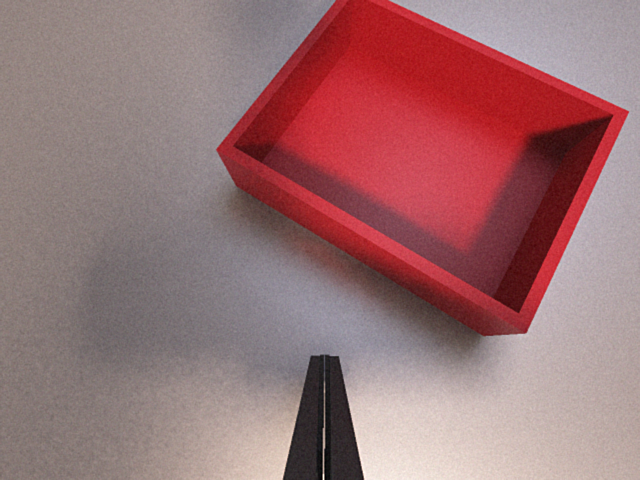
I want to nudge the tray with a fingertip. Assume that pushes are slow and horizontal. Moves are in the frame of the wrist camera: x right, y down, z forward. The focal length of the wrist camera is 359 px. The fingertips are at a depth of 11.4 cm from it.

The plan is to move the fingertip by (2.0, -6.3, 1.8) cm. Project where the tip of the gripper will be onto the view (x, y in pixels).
(377, 185)

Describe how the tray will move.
It slides, and turns clockwise by about 10° (seen from above).

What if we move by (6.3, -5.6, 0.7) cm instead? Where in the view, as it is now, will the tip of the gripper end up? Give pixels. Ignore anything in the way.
(512, 198)

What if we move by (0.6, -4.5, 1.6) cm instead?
(341, 232)
